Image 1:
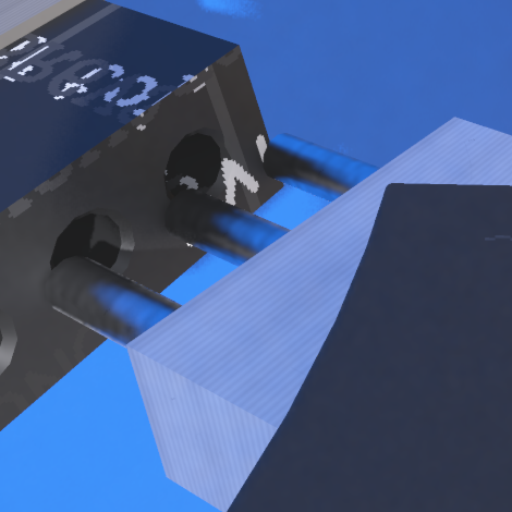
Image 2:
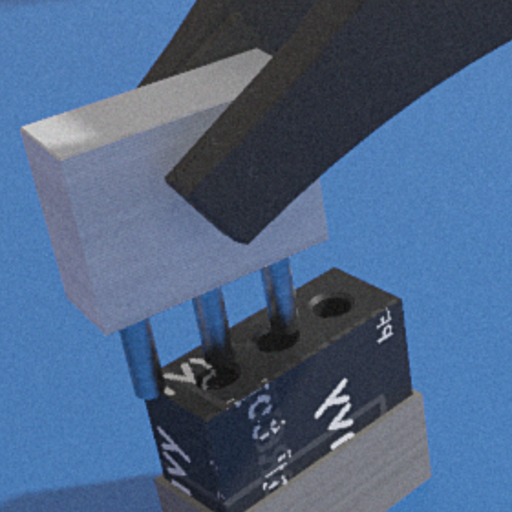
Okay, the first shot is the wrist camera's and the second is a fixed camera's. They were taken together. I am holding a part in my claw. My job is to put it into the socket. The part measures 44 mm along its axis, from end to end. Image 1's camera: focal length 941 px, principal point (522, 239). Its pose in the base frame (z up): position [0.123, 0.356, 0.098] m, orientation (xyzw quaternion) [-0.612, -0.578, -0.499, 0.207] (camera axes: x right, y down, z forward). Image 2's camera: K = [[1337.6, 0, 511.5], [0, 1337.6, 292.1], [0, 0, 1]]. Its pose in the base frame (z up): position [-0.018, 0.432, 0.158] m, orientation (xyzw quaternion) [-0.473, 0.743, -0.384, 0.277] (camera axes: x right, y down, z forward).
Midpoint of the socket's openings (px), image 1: (94, 253)
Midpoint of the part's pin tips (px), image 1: (186, 213)
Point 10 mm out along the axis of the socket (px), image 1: (178, 295)
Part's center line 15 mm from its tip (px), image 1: (312, 269)
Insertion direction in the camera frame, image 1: [-0.85, -0.32, 0.42]
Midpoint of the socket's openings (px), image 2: (275, 338)
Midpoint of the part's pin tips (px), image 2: (219, 357)
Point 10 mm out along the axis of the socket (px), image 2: (266, 285)
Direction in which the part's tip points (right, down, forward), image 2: [0.05, 0.83, 0.55]
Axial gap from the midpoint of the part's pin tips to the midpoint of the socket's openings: 0 mm
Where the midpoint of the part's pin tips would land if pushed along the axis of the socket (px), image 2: (220, 358)
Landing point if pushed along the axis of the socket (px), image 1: (184, 212)
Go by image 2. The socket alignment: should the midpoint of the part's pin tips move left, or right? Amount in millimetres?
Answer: Right, 9 mm
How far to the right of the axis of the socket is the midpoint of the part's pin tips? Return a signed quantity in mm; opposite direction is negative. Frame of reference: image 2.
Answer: -9
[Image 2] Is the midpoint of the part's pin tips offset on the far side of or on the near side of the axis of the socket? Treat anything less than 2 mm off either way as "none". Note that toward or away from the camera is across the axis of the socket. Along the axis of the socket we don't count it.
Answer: Near side
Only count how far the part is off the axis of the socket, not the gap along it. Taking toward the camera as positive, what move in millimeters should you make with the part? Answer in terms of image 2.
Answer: -3 mm
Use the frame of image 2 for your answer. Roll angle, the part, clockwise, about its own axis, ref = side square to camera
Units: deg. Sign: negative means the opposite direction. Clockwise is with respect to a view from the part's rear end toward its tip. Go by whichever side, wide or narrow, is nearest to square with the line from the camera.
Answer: -23
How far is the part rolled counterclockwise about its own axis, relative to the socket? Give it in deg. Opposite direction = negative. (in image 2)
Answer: -9
